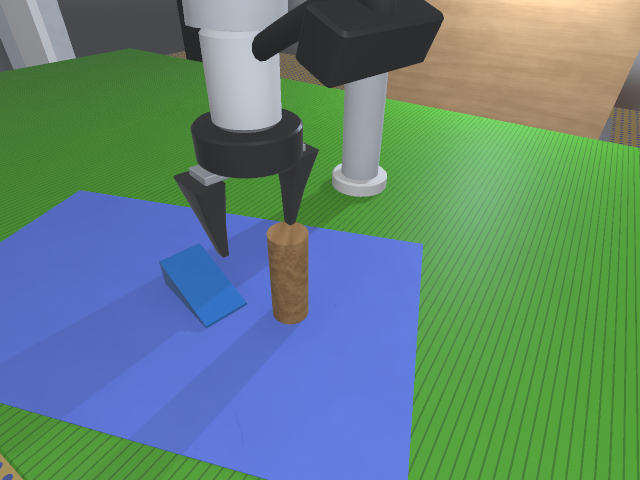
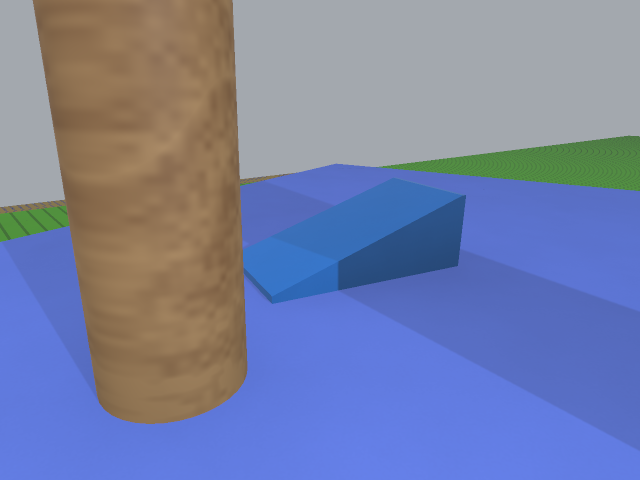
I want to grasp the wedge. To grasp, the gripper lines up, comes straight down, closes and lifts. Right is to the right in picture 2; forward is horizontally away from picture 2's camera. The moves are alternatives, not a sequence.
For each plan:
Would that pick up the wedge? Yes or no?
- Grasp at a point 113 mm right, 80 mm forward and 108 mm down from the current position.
Yes
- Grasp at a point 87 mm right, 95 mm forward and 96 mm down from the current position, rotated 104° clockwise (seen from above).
No
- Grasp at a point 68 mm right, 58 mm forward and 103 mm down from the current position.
Yes
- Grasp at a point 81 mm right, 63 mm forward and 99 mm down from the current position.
Yes
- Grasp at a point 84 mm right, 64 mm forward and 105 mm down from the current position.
Yes
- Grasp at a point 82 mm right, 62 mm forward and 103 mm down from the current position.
Yes
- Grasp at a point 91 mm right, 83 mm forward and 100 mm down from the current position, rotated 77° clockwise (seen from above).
No
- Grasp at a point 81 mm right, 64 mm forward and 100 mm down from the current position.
Yes
